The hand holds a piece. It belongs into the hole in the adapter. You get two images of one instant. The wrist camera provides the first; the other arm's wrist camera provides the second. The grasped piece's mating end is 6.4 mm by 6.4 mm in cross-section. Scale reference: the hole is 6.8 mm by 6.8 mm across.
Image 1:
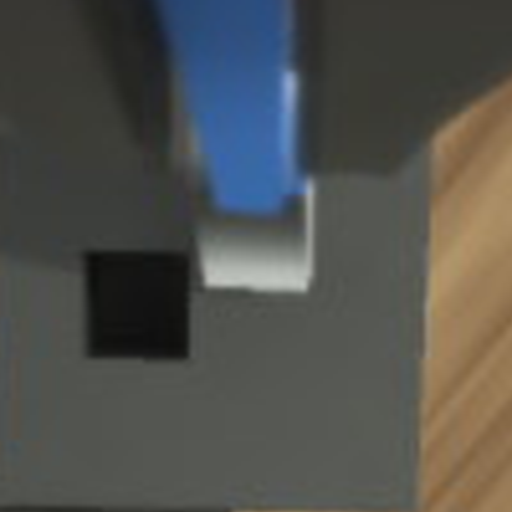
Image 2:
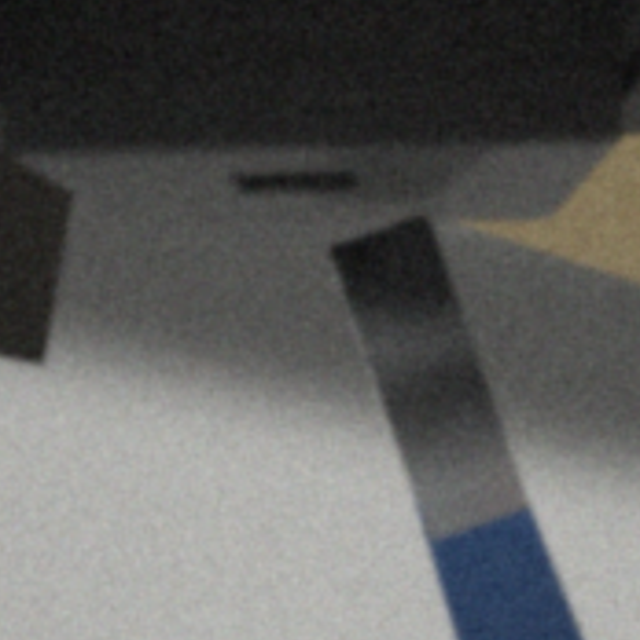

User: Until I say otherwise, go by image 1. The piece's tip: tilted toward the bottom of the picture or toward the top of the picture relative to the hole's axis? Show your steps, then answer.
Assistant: Tip at [259, 239]
30 mm back along its center line: [242, 45]
If it were straight, that would be at [274, 258]
The difference has a component of 213.6 px toward the top of the picture
At about 22.71 px/mm, that's 213.6 / 22.71 = 9.4 mm
Its back end leans asin(9.4 / 30) = 18° that way, so its tip points toward the bottom of the picture
Answer: Down
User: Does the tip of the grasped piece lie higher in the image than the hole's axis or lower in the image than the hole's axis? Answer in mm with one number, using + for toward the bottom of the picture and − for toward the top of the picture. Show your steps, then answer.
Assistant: Tip at [259, 239], hole at [136, 305]
Gap along the axis ≈ 2.3 mm
Pushed straight in, it lands at [259, 238]
Its miss has a component of 67.4 px toward the top of the picture
Scale that way ≈ 16.1 px/mm
Offset = 67.4 / 16.1 = 4.2 mm
Answer: -4.2
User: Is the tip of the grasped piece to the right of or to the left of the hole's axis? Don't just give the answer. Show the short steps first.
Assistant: Tip at [259, 239], hole at [136, 305]
Gap along the axis ≈ 2.3 mm
Pushed straight in, it lands at [259, 238]
Its miss has a component of 123.9 px right
Scale that way ≈ 15.55 px/mm
Offset = 123.9 / 15.55 = 8.0 mm
Answer: Right
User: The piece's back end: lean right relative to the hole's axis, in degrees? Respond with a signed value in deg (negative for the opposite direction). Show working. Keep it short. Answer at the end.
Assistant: Tip at [259, 239]
30 mm back along its center line: [242, 45]
If it were straight, that would be at [274, 258]
The difference has a component of 29.2 px left
At about 21.48 px/mm, that's 29.2 / 21.48 = 1.4 mm
Its back end leans asin(1.4 / 30) = 3° that way, so its tip points right
Answer: -3
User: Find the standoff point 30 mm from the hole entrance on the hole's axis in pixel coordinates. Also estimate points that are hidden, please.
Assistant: [109, 346]
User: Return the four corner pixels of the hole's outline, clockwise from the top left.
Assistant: [83, 249], [189, 252], [188, 360], [84, 358]
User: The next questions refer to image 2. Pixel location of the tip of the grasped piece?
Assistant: [377, 239]
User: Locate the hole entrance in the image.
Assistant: [295, 182]
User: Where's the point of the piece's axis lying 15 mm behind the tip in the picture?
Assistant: [456, 465]
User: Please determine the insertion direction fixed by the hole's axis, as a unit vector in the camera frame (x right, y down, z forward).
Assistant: [-0.02, -0.99, -0.13]
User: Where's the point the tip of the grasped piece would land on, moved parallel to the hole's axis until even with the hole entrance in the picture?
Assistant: [376, 201]
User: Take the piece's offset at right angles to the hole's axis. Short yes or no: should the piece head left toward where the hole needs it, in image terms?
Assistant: Yes
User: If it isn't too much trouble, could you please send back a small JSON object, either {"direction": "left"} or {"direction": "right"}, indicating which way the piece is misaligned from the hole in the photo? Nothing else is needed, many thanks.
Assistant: {"direction": "right"}
